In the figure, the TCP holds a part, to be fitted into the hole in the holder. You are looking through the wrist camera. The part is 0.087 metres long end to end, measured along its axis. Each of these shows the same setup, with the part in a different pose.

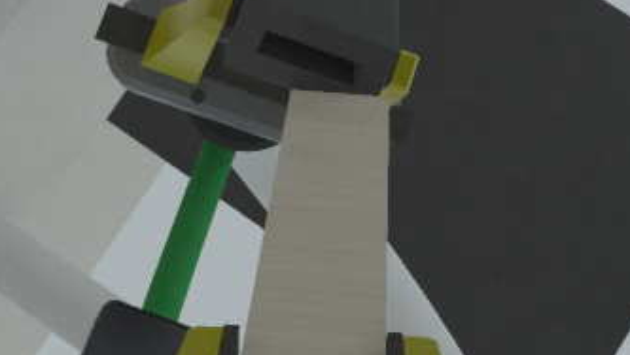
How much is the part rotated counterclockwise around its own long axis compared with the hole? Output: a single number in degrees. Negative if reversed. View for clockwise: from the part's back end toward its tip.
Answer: 18
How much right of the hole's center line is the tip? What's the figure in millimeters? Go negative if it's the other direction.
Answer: 7
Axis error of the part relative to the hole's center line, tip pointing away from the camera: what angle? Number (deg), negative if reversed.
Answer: 0
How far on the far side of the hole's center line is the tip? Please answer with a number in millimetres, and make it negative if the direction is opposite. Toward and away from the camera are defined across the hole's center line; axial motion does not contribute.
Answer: 7
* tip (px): (339, 102)

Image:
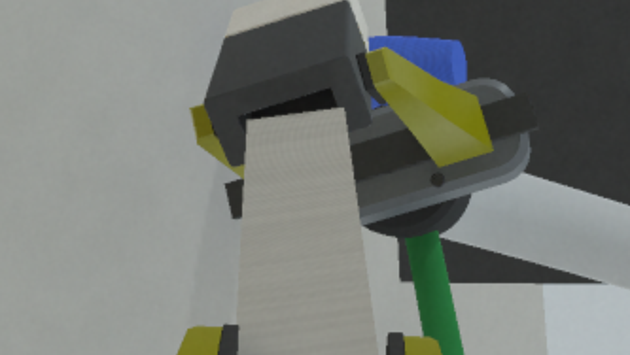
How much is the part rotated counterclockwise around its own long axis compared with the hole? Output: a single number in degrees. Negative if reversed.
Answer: -12
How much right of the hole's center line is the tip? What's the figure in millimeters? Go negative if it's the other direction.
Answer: 2
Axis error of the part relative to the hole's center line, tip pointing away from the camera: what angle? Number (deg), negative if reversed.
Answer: -2
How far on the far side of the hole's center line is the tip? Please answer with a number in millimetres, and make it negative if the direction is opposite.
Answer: -1
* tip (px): (297, 122)
